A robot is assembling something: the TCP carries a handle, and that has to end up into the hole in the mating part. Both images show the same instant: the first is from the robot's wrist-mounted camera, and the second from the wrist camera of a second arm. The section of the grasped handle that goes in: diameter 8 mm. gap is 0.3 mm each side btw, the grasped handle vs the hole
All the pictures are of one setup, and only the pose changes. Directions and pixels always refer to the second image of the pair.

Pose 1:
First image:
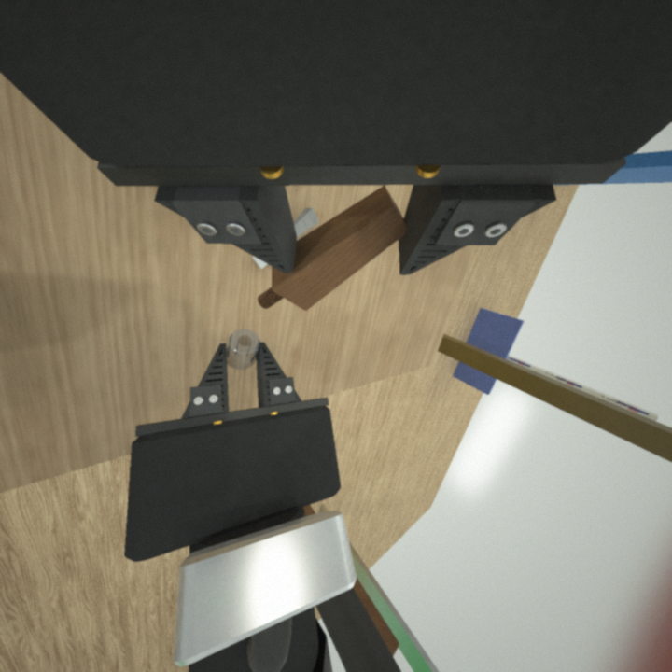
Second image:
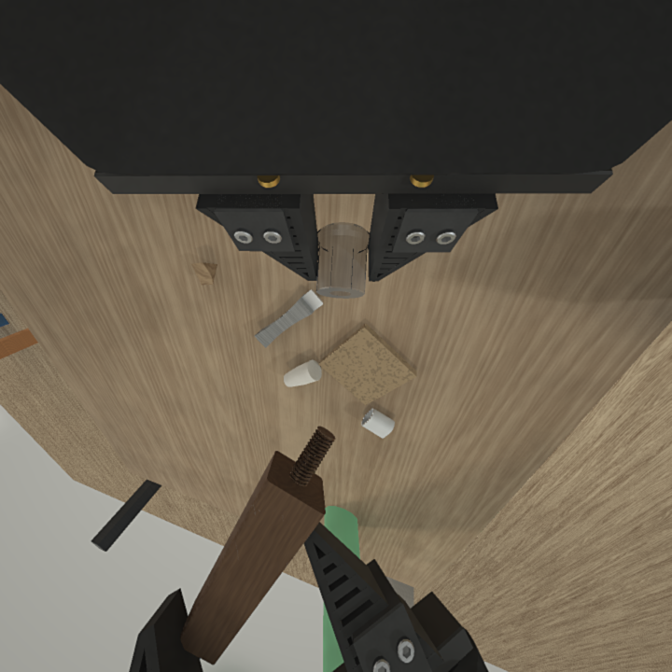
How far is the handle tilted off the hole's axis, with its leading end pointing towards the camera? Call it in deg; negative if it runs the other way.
-2.2
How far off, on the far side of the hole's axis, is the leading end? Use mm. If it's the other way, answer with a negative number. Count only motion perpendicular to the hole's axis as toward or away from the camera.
-7
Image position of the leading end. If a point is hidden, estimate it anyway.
(326, 432)
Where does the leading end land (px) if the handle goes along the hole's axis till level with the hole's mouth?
(335, 289)

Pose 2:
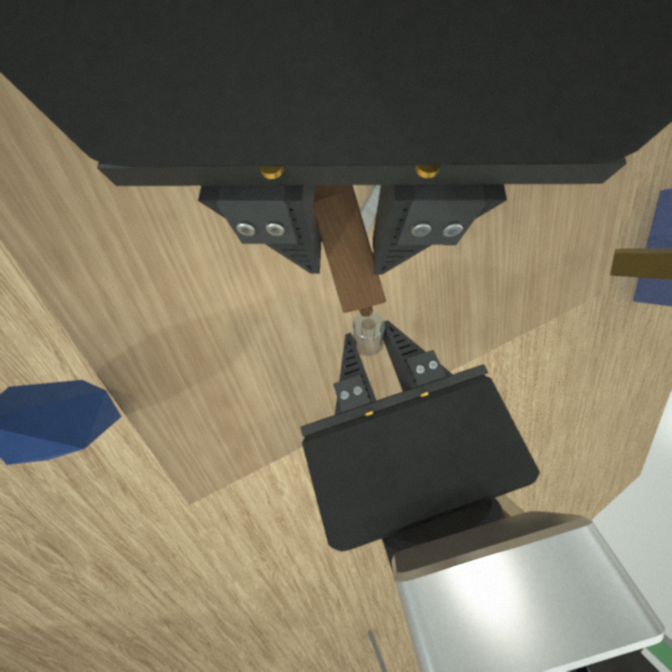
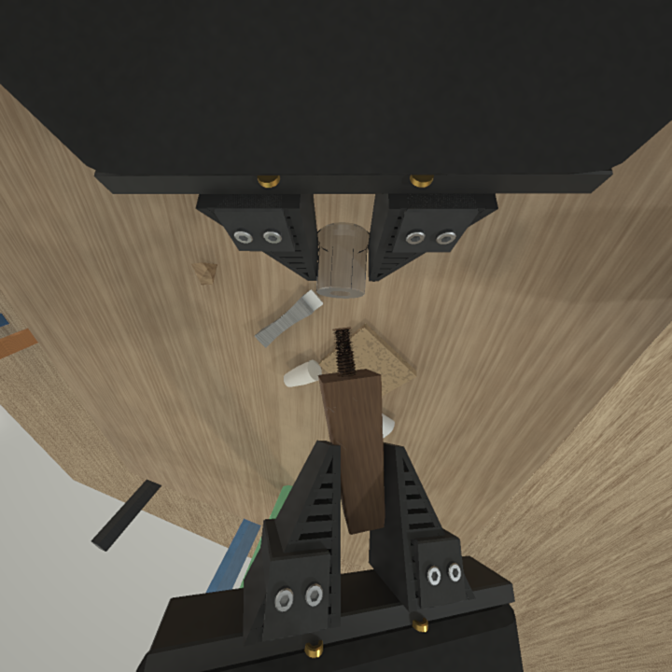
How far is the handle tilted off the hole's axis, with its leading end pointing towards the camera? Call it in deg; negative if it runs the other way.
2.7
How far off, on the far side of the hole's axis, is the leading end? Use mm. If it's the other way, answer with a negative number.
0
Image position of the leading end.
(341, 328)
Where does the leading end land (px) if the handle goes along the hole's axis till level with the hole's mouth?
(343, 294)

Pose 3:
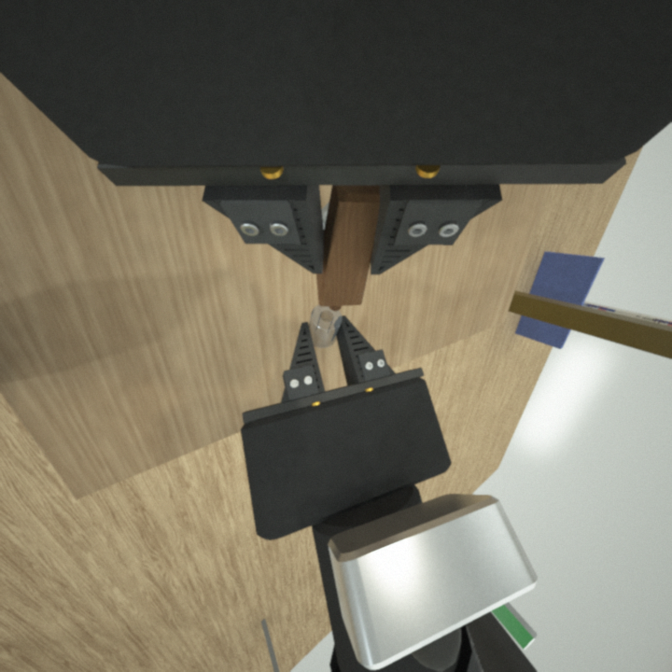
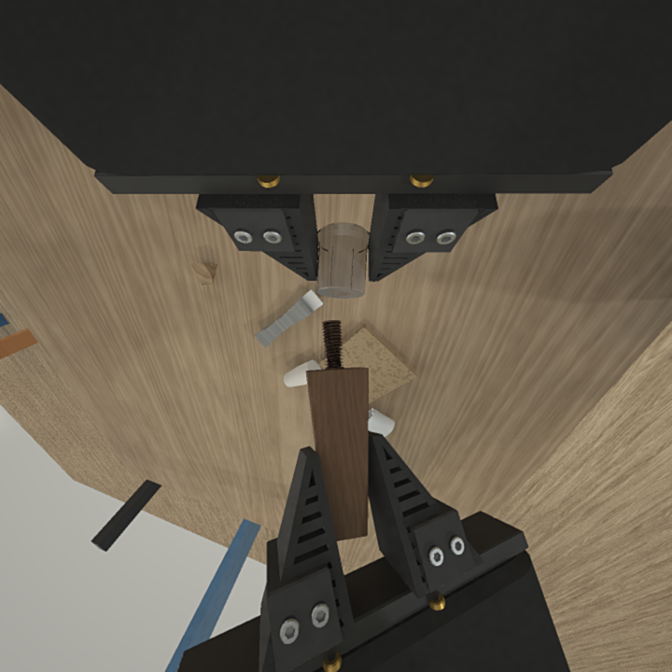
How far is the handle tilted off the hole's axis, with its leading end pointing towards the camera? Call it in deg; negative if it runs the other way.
-3.3
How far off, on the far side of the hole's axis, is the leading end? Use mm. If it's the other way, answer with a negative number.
0
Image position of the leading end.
(331, 321)
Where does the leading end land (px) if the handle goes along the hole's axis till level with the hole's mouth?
(333, 293)

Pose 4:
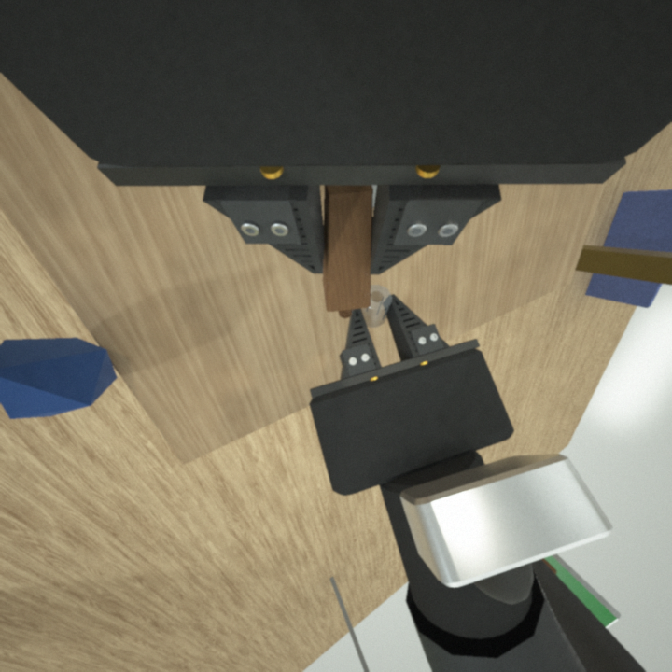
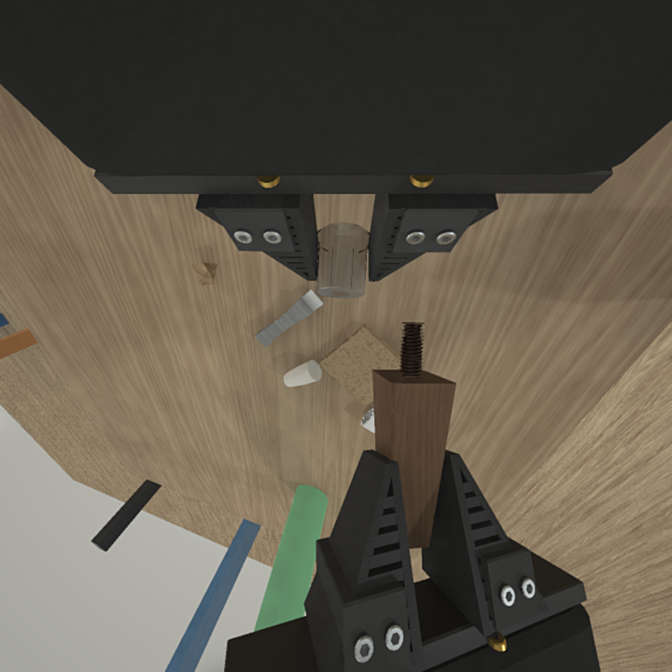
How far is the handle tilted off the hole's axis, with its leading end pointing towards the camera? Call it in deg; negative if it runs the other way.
5.9
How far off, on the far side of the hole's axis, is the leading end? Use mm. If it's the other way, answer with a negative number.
-9
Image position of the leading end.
(413, 322)
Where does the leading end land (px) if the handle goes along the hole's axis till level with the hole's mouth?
(414, 290)
